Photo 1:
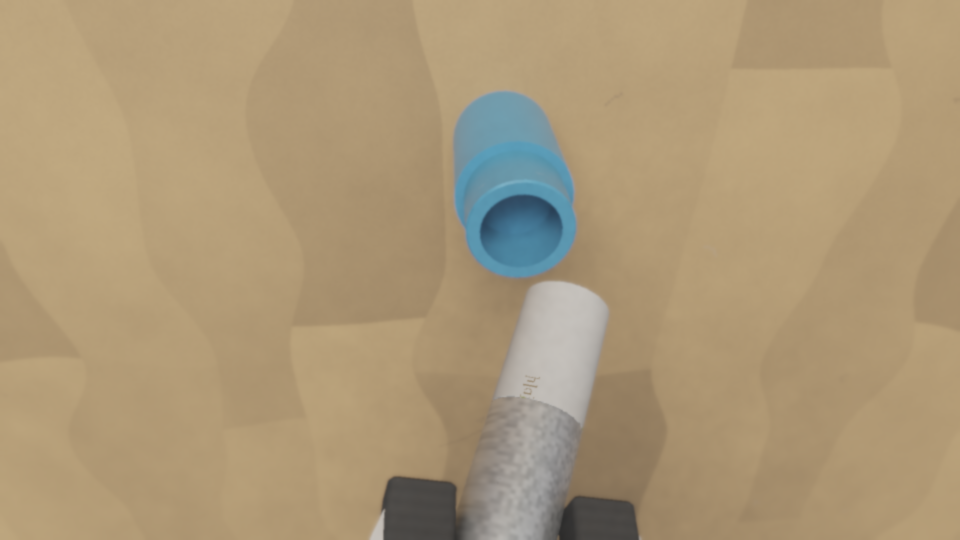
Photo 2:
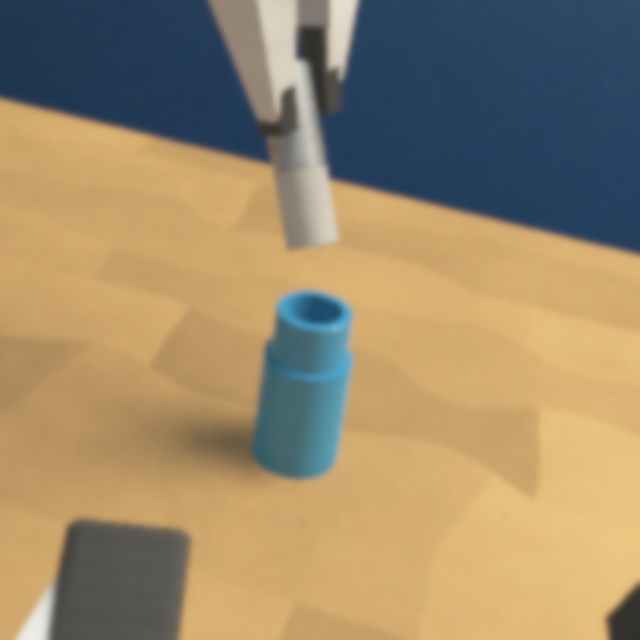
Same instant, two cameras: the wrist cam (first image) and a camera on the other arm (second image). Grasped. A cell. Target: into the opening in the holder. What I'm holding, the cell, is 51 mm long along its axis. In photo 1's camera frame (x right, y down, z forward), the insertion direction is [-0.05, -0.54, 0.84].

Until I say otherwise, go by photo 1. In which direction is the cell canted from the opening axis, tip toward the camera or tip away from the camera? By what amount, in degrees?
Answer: toward, 19°
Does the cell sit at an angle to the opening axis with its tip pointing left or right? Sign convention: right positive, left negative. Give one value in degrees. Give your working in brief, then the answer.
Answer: Tip at [567, 304]
30 mm back along its center line: [519, 477]
If it were straight, that would be at [604, 441]
The difference has a component of 94.1 px left
At about 7.38 px/mm, that's 94.1 / 7.38 = 12.8 mm
Its back end leans asin(12.8 / 30) = 25° that way, so its tip points right
Final answer: 25
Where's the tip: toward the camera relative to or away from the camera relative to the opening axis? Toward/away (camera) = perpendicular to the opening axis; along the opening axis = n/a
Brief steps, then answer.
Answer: Photo 1: tip at [567, 304], opening at [521, 232]
Photo 2: tip at [312, 247], opening at [314, 309]
Let g be the gap along the axis, d the offset away from photo 1's camera, and s the offset to the right in photo 1
s ≈ 5.0 mm
In photo 1 it looks 13.5 mm out along the axis: 0.5 g + 0.87 d - 0.04 s = 13.5
In photo 2 it looks 16.5 mm out along the axis: 0.87 g - 0.02 d - 0.5 s = 16.5
Solving: g = 21.9 mm, d = 3.2 mm
Final answer: away
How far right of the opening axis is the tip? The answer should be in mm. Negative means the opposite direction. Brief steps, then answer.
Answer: Tip at [567, 304], opening at [521, 232]
Gap along the axis ≈ 22.0 mm
Pushed straight in, it lands at [549, 239]
Its miss has a component of 25.5 px right
Scale that way ≈ 5.1 px/mm
Offset = 25.5 / 5.1 = 5.0 mm
Final answer: 5.0
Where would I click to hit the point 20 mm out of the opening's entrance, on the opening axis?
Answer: [533, 289]
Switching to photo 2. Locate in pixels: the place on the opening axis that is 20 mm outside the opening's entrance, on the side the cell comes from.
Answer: [323, 246]
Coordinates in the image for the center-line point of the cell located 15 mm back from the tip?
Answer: [303, 192]
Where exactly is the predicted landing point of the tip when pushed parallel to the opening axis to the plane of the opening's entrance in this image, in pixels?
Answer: [303, 317]
